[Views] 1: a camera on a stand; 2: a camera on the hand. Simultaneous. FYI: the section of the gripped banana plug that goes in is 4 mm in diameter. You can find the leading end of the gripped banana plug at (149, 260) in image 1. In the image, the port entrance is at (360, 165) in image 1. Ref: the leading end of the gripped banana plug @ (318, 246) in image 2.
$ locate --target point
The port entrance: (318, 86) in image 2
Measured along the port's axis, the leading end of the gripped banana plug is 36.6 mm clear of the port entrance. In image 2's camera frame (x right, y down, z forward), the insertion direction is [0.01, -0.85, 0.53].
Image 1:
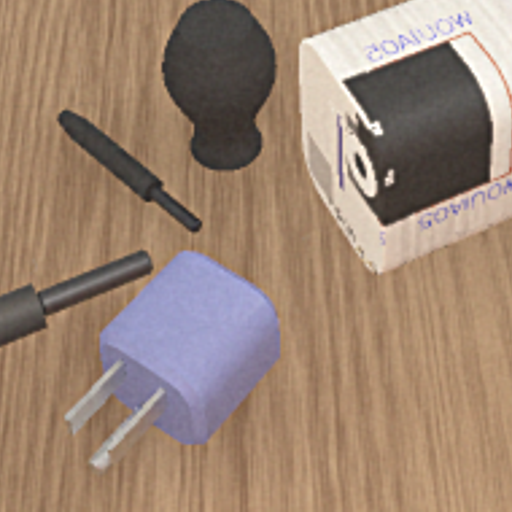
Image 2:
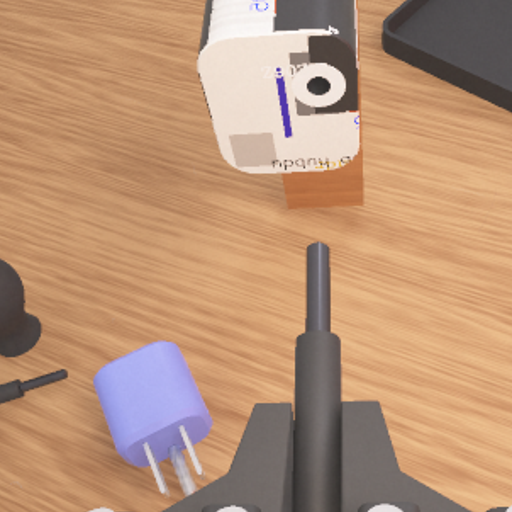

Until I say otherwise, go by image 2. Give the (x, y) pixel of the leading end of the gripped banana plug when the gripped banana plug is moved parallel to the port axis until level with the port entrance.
(318, 96)

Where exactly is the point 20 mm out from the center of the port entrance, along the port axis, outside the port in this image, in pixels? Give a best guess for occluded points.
(318, 163)

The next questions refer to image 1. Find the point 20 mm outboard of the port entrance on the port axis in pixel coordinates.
(247, 211)

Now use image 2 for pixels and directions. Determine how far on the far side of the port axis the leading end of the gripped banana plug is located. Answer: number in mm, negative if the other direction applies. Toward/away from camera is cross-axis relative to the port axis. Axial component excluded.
2.5

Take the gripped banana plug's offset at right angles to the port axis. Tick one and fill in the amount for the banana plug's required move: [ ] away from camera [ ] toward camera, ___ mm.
Toward camera, 2.5 mm

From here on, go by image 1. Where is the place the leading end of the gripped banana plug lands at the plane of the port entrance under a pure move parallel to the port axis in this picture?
(359, 174)

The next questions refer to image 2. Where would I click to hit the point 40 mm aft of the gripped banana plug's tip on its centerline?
(318, 482)

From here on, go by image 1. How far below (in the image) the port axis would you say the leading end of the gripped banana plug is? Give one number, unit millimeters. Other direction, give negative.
1.3
